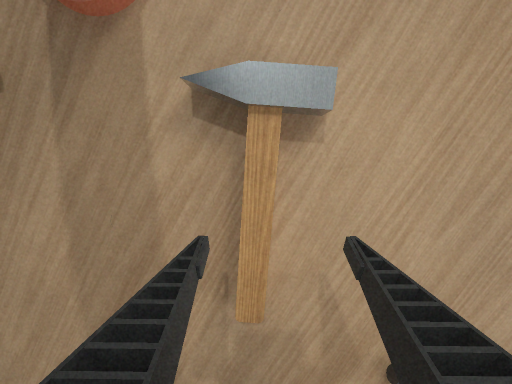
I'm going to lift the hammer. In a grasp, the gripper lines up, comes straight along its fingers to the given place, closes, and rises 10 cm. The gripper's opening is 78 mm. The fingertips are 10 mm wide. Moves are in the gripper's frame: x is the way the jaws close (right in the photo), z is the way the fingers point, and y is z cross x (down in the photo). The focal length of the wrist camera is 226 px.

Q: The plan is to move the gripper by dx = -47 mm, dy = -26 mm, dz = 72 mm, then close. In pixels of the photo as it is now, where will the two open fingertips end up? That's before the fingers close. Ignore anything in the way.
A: [164, 154] and [261, 154]

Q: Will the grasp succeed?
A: No

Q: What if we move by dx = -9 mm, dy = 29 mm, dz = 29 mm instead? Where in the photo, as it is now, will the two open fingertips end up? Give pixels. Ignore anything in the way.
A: [208, 244] and [312, 244]

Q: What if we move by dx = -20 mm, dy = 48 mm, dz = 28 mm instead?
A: [198, 262] and [296, 262]

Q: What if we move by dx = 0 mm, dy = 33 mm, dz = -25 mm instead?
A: [206, 318] and [347, 319]

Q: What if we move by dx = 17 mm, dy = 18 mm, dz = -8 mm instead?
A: [238, 274] and [371, 275]
